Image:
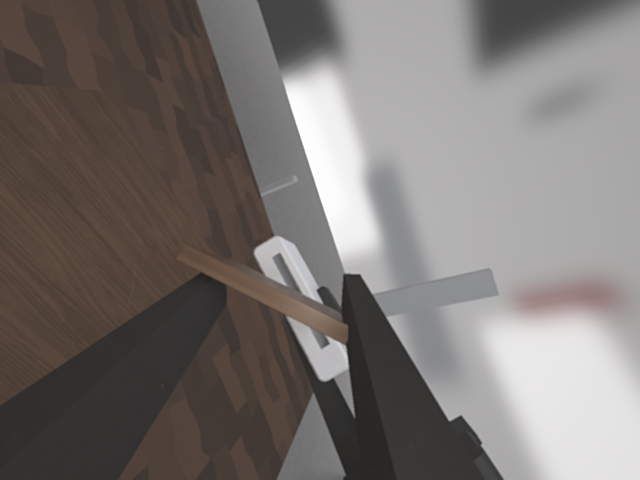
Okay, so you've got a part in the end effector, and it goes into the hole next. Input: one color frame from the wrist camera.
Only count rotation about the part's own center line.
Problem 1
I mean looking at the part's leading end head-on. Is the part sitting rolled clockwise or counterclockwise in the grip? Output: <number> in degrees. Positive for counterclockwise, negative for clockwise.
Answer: 24
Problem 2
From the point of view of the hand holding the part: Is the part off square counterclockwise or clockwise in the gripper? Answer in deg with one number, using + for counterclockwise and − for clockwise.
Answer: -24
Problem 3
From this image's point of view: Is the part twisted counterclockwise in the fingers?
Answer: No
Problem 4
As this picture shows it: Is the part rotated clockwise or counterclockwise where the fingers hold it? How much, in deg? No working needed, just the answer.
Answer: Clockwise, 24°
